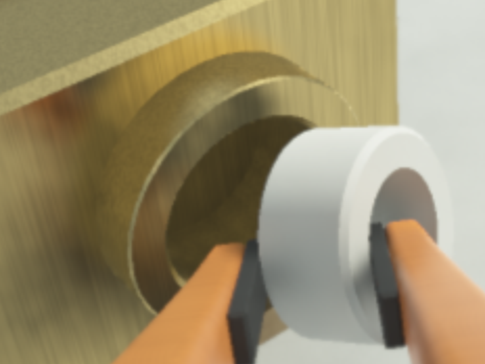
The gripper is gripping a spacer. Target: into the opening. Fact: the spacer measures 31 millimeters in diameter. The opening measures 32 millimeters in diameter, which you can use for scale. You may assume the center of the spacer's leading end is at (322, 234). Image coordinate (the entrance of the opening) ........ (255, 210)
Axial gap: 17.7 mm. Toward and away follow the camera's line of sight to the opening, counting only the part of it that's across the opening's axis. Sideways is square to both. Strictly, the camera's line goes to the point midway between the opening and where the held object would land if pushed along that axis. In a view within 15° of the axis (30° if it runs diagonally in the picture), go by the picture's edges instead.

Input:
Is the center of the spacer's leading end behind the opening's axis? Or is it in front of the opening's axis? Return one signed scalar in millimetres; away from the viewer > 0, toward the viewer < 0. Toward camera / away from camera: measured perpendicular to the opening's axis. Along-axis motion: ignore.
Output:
-5.0

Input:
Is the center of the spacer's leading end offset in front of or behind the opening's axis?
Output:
in front

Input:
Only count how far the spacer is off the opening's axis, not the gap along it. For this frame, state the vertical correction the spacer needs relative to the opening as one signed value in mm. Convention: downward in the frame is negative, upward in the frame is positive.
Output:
-3.7 mm

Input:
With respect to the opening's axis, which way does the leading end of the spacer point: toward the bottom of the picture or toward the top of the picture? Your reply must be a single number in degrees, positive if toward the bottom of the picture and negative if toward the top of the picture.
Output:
30
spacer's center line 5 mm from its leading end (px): (351, 235)
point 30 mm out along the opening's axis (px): (375, 309)
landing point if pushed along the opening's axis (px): (253, 179)
